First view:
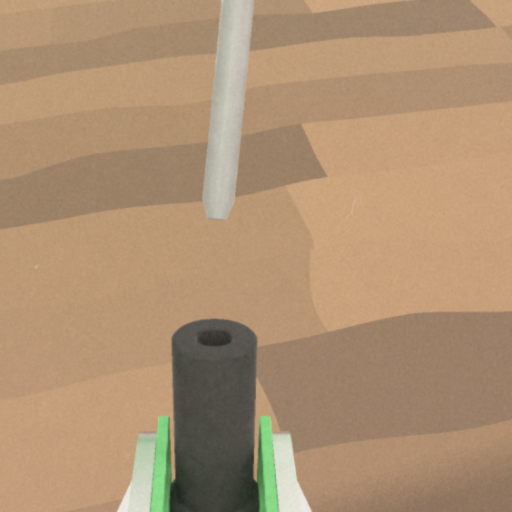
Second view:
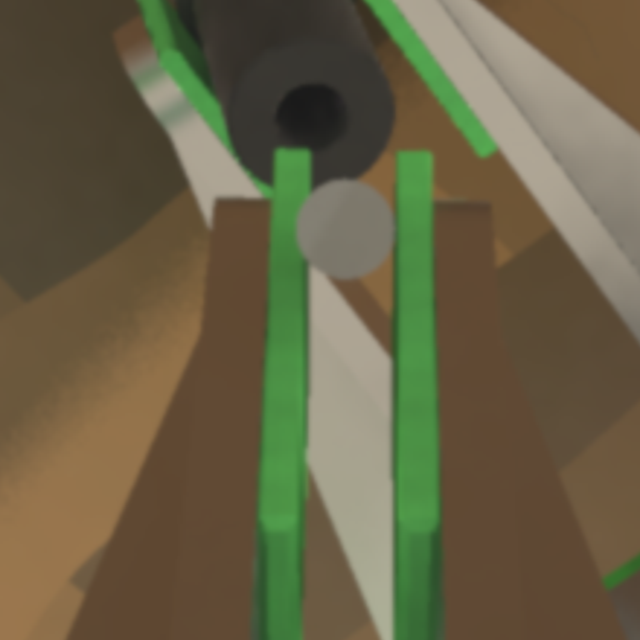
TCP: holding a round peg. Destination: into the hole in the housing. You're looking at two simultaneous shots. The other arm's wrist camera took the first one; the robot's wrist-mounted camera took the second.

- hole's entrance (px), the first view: (214, 336)
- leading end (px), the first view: (216, 219)
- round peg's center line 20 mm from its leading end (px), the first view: (229, 82)
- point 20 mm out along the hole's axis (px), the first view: (214, 218)
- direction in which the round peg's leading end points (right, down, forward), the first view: [-0.10, 0.99, 0.05]
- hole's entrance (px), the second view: (311, 118)
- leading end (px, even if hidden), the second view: (362, 230)
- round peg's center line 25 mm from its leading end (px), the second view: (357, 229)
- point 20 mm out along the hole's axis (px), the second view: (347, 215)
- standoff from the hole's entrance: 20.4 mm
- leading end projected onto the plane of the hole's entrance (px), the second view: (325, 129)
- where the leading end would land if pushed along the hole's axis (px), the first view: (216, 341)
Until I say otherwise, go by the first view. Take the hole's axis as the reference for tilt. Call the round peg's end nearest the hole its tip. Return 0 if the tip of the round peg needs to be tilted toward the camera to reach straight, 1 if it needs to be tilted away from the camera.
1
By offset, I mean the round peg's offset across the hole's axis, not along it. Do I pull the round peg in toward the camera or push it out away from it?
Push it out away from the camera, 1.5 mm.
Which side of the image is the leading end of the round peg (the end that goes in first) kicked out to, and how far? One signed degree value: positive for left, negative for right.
6°
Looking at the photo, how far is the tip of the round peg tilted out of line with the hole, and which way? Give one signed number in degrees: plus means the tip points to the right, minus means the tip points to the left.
-6°
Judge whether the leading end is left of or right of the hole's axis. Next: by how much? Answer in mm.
right, 0.3 mm
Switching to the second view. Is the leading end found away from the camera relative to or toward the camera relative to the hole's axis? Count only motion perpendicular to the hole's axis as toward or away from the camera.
away
